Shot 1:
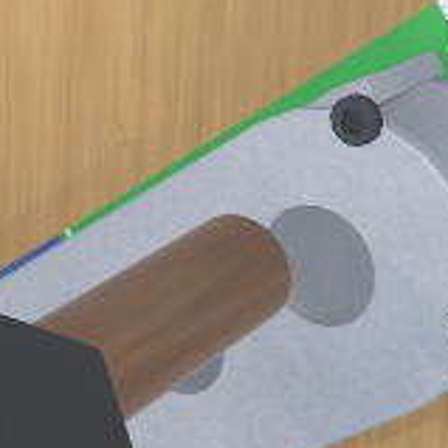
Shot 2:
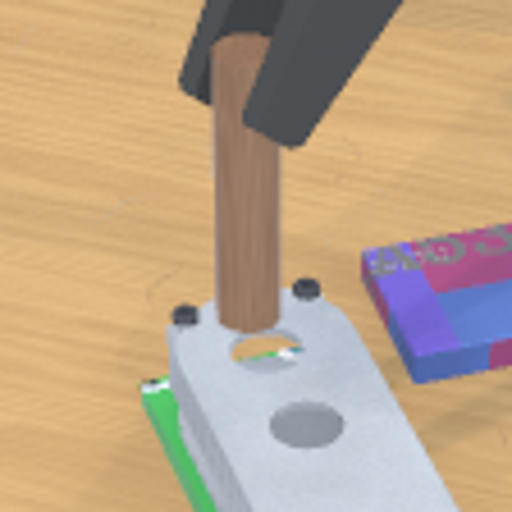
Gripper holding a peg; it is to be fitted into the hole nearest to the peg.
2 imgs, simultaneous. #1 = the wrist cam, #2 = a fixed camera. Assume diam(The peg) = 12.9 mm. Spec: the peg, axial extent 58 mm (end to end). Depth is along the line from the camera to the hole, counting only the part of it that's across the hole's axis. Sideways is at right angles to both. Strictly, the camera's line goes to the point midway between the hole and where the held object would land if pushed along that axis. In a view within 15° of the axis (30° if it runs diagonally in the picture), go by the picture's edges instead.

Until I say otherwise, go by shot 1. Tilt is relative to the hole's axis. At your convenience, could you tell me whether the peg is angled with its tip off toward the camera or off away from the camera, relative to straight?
Away
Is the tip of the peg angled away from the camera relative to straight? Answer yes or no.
yes
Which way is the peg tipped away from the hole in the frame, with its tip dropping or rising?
rising
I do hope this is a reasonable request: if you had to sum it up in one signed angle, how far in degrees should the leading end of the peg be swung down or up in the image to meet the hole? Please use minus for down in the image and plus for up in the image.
-2°
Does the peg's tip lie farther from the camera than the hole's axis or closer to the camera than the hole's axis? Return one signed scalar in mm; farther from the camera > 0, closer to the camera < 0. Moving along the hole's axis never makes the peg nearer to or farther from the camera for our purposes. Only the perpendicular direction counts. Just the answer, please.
1
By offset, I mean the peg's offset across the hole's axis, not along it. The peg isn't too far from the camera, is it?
Yes, it is.
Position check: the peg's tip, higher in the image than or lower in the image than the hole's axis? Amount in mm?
Higher, 4 mm
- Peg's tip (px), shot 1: (239, 269)
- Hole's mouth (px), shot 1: (317, 266)
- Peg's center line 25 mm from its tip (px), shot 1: (118, 347)
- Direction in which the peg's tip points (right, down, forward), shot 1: [0.61, -0.21, 0.76]
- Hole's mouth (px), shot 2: (266, 349)
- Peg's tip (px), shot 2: (248, 314)
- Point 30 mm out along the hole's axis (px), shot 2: (263, 227)
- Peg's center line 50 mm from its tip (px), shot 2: (246, 91)
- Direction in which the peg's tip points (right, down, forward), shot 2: [0.00, 0.72, 0.69]
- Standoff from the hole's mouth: 11 mm
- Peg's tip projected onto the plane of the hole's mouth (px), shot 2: (249, 358)
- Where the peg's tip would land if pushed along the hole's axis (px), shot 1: (290, 240)
